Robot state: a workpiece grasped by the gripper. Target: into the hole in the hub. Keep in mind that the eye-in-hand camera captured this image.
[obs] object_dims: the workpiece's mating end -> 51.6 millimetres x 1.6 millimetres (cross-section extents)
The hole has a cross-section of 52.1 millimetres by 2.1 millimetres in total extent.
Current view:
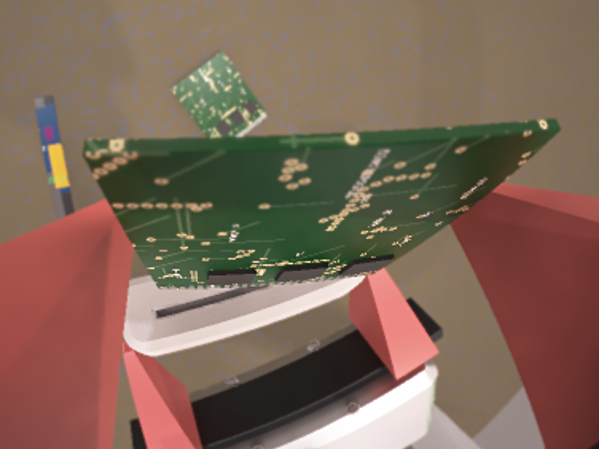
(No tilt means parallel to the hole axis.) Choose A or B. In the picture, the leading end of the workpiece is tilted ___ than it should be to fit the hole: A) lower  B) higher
B
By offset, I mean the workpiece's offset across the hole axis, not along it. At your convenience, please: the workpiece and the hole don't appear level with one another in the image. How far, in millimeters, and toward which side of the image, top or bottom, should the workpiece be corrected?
Toward the top, 1.1 mm
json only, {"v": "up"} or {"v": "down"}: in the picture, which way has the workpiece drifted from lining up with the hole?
{"v": "down"}
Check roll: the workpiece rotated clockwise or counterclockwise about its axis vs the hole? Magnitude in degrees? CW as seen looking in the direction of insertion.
15° clockwise
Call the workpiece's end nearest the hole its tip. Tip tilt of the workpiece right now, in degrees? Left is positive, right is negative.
+2°
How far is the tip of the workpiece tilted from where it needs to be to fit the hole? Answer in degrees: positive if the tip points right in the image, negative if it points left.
-2°
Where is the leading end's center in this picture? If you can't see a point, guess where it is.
[270, 282]
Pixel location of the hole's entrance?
[256, 285]
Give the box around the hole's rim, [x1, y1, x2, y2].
[155, 249, 349, 318]
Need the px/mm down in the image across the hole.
3.8
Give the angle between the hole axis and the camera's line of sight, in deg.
14
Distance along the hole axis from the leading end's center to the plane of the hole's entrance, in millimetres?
Hard to tell when looking along the axis: roughly 5 to 17 mm. A look from the side would help.
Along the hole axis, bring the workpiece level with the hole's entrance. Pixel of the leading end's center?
[266, 289]
